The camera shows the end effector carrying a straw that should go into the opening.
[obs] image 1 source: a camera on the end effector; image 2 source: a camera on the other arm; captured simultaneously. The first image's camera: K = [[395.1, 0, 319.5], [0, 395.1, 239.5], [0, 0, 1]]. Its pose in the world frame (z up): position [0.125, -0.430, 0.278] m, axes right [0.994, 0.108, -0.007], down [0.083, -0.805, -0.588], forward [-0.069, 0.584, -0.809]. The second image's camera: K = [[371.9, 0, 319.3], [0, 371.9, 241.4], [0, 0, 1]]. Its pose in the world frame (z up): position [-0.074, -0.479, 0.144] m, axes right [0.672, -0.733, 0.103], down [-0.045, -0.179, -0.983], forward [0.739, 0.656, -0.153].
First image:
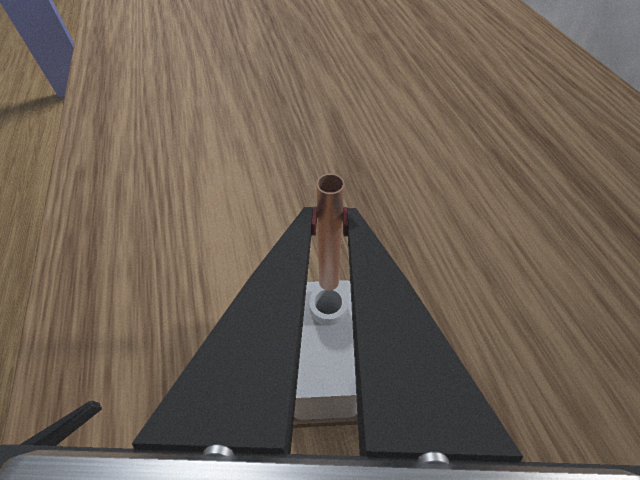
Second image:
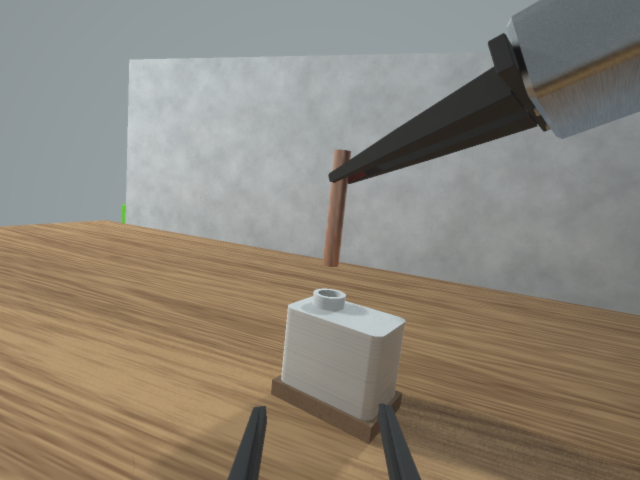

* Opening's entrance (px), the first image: (328, 301)
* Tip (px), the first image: (329, 281)
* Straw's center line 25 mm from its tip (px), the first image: (329, 256)
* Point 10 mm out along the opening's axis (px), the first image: (328, 293)
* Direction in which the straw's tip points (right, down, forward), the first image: [0.01, 0.59, 0.81]
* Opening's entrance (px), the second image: (329, 293)
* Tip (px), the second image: (330, 265)
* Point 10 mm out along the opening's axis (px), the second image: (331, 279)
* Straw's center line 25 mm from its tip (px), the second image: (334, 228)
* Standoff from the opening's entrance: 19.4 mm
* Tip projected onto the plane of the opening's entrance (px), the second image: (327, 292)
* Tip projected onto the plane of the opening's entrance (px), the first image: (328, 298)
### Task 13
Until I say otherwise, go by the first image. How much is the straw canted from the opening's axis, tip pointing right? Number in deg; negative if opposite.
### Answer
0
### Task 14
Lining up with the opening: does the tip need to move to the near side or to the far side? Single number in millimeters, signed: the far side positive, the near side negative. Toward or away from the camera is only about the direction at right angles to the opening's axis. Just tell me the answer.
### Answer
-2.1
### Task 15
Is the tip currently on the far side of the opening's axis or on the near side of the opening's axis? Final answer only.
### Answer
Far side
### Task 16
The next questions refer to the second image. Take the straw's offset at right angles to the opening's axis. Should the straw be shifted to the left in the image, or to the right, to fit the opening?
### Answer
It should be shifted to the right.
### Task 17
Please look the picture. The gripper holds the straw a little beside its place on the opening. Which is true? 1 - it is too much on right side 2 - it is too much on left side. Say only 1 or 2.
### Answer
2
